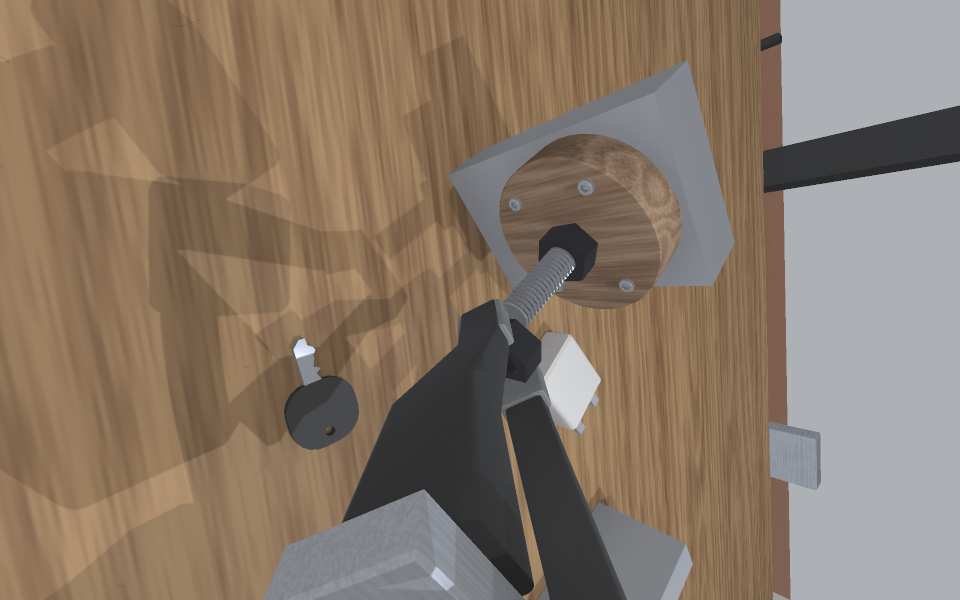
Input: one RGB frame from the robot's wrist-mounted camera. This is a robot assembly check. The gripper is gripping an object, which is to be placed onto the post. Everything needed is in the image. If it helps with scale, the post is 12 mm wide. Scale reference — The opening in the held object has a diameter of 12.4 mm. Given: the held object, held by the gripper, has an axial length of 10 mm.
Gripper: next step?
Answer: Shift the object 6.0 mm left and 3.0 mm to the near side. Then push it straight on.
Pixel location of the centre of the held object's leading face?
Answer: [517, 338]
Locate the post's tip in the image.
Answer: [513, 315]
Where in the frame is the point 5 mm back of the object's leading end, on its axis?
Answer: [509, 348]
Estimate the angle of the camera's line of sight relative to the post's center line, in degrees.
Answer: 60
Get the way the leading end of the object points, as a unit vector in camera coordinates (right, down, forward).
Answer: [0.59, -0.66, 0.47]
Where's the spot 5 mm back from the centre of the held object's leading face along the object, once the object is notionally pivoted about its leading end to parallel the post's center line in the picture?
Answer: [509, 348]
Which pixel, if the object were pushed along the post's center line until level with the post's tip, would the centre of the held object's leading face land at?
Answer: [523, 330]
